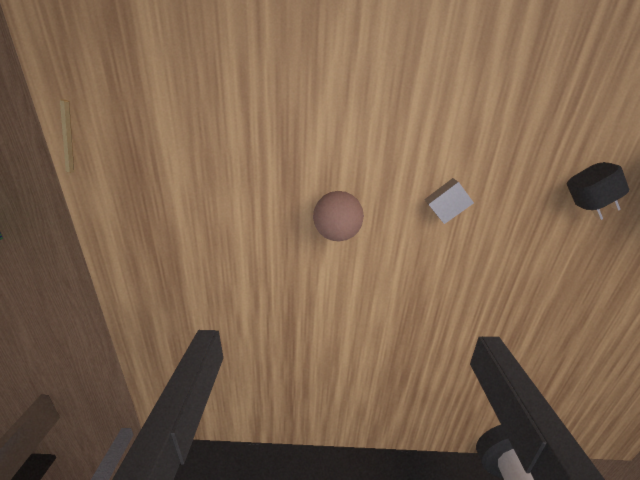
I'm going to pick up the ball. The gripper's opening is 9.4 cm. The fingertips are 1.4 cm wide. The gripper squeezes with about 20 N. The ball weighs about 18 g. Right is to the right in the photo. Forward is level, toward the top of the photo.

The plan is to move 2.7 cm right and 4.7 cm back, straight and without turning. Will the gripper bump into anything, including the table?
No
